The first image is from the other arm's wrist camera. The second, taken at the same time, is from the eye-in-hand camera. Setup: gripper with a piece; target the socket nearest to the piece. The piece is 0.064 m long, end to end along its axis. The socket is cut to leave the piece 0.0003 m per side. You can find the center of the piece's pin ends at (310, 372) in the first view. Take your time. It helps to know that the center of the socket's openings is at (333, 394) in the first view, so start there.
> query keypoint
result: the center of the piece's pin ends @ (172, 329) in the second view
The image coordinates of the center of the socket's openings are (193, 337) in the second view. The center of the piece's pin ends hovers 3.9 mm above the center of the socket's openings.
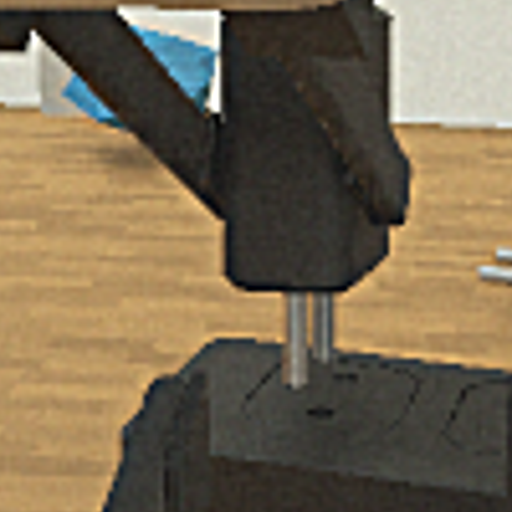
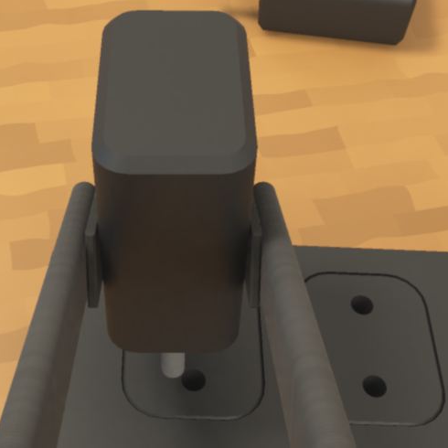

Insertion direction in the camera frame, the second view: [-0.07, 0.62, 0.78]

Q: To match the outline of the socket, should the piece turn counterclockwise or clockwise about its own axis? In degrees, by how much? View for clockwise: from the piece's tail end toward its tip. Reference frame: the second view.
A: 0.0°
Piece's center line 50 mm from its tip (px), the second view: (174, 145)
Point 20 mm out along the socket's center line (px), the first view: (338, 289)
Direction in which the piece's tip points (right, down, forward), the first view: [-0.01, 0.96, 0.27]

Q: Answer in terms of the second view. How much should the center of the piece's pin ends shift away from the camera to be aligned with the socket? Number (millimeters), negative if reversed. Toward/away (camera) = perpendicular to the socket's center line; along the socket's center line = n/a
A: 1

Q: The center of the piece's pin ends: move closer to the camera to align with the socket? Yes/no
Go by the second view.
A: No

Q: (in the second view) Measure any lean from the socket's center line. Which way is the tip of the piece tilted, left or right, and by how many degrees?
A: Right, 4.3 degrees
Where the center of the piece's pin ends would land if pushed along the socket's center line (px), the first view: (309, 392)

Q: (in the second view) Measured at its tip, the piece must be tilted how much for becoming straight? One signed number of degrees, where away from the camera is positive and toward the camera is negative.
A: +4.7°

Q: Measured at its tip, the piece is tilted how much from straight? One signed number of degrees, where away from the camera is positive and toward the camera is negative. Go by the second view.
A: -4.7°
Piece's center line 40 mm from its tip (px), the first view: (310, 149)
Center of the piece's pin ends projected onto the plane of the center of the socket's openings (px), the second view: (171, 338)

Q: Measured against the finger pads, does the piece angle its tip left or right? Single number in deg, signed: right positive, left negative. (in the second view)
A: -0.2

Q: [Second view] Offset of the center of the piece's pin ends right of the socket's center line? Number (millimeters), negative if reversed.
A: -4

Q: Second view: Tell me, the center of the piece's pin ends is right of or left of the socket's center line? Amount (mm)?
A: Left, 4 mm
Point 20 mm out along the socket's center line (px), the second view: (202, 284)
